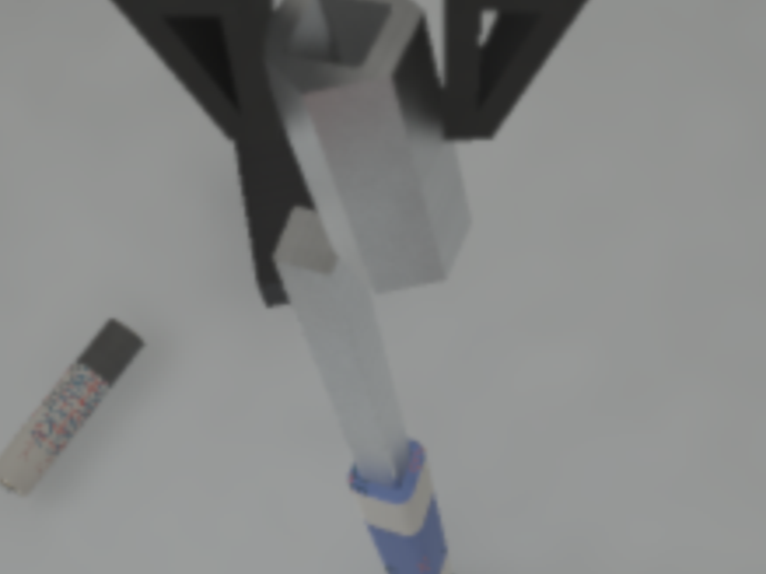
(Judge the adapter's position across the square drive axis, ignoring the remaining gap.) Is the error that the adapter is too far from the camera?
No
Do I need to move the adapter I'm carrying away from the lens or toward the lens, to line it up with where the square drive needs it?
I need to move it away from the lens.
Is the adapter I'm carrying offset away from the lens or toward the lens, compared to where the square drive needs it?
It's offset toward the lens.
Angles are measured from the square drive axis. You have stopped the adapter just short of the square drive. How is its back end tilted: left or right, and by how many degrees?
Left, 3°
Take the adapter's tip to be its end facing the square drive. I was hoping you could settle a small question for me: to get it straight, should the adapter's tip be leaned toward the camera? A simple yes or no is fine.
No
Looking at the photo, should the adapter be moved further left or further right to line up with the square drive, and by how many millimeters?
Further left, 8.5 mm
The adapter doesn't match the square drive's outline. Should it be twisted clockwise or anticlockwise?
anticlockwise
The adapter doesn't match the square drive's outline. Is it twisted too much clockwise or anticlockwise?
clockwise
